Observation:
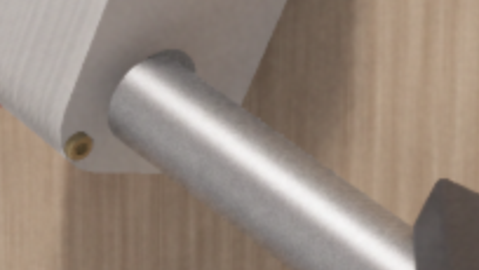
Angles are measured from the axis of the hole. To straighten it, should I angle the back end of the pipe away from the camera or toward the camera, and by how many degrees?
Toward the camera, 3 degrees
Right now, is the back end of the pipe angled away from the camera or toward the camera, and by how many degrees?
Away from the camera, 3 degrees
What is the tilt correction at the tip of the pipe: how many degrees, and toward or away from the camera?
3° away from the camera
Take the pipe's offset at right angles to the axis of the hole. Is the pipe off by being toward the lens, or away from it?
Toward the lens, 6.2 mm.
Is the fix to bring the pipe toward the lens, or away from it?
Away from the lens, 6.2 mm.
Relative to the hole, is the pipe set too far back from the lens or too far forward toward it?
Too far forward toward the lens, 6.2 mm.
